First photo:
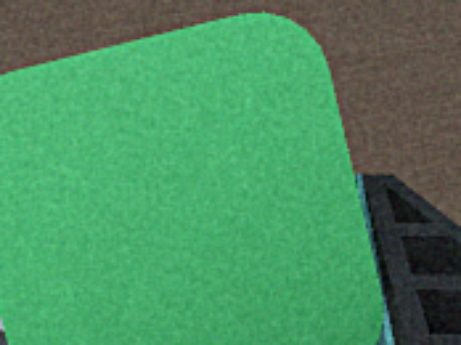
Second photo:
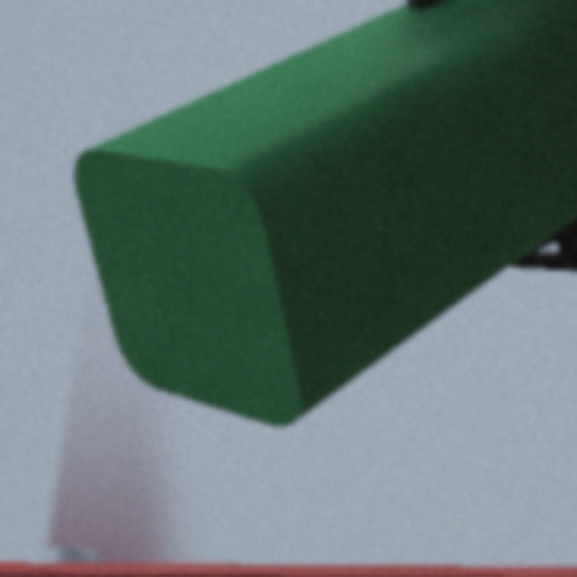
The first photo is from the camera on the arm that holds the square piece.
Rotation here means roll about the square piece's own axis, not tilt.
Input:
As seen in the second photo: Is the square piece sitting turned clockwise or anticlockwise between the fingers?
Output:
Clockwise
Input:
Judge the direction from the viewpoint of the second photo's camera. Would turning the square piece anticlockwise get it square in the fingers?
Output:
Yes
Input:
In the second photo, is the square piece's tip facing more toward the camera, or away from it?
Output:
Toward
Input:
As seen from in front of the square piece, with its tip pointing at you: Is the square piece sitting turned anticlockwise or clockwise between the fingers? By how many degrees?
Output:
14° clockwise
